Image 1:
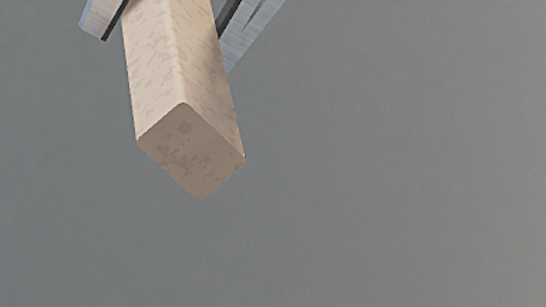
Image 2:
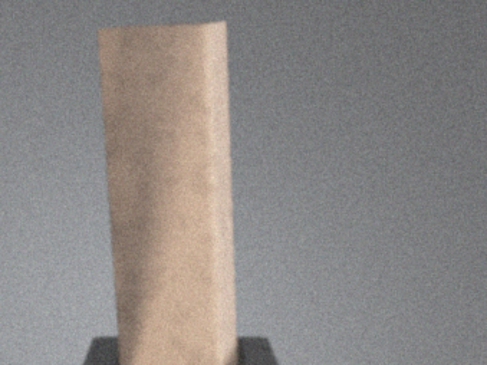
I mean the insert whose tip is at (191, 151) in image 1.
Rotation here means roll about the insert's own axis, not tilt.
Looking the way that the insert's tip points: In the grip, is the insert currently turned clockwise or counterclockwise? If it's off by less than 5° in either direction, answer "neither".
Counterclockwise
